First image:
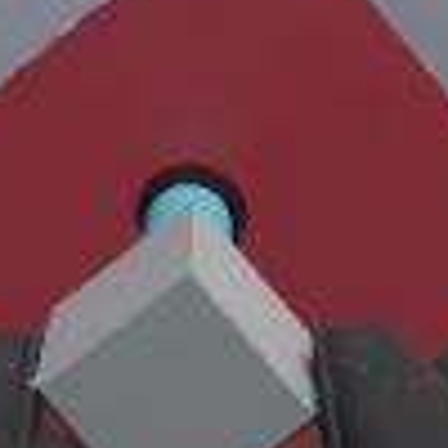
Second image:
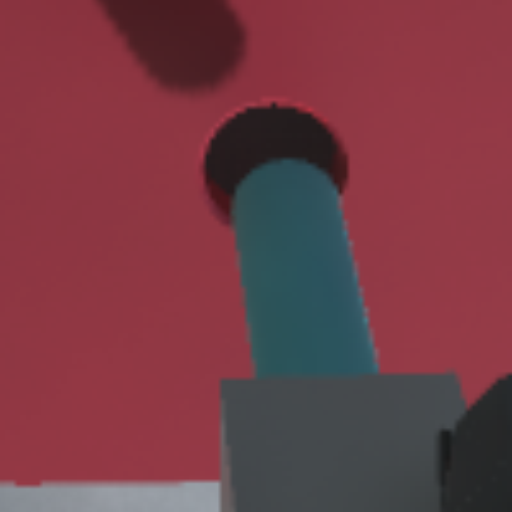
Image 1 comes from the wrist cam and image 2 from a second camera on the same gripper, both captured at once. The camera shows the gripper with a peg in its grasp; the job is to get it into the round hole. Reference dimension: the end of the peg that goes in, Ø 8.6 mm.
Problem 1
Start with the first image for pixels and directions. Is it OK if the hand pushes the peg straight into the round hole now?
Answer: Yes. It's lined up and straight, so guide it straight in.
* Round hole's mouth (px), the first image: (189, 221)
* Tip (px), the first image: (188, 226)
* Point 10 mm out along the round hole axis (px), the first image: (187, 240)
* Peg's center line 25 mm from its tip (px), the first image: (184, 278)
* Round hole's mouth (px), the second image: (272, 170)
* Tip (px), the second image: (286, 209)
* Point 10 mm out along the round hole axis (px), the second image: (281, 221)
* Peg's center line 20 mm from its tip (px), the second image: (307, 324)
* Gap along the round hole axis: 6.7 mm
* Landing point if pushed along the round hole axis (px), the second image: (279, 175)
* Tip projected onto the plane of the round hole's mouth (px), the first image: (188, 214)
